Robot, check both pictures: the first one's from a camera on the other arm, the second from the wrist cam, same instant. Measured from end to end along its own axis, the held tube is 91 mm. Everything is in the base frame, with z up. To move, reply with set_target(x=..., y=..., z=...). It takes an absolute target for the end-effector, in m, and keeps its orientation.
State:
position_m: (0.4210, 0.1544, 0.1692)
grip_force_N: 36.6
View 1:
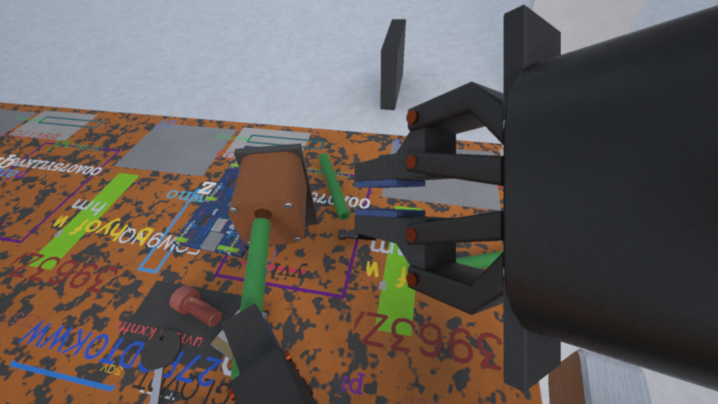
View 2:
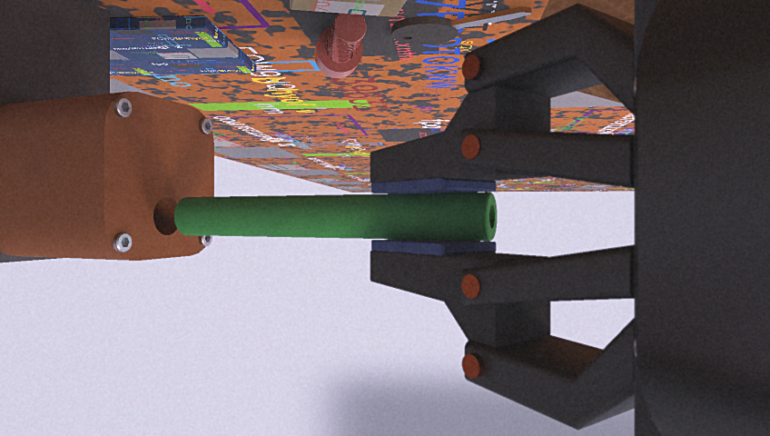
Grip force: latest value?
36.6 N

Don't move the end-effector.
set_target(x=0.4210, y=0.1544, z=0.1692)
